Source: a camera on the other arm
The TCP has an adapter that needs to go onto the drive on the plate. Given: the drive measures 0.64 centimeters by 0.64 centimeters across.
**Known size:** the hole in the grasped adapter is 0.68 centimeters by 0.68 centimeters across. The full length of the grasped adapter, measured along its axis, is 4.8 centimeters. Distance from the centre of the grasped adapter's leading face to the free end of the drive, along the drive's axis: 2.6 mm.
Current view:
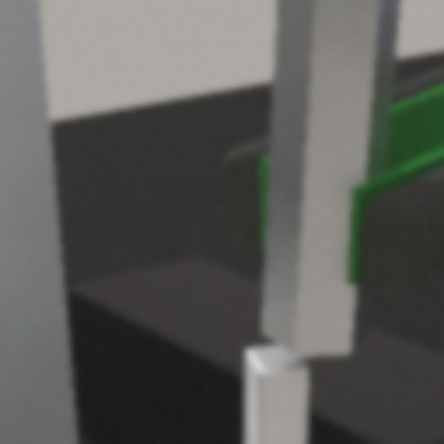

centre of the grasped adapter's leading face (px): [316, 333]
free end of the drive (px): [277, 356]
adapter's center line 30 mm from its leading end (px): [332, 94]
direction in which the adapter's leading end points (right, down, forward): [0.05, 0.80, 0.60]
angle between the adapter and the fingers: 90.2 degrees
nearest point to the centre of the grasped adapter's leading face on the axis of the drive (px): [278, 336]

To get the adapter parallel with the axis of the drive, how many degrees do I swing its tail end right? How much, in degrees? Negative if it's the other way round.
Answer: -1.3

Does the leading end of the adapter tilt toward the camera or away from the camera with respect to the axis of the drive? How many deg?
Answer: away, 1.5 degrees

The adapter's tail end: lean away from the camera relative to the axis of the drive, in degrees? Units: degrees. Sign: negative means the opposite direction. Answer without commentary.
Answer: -1.5

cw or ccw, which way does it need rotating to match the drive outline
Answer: cw

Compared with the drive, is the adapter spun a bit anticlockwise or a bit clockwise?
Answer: anticlockwise
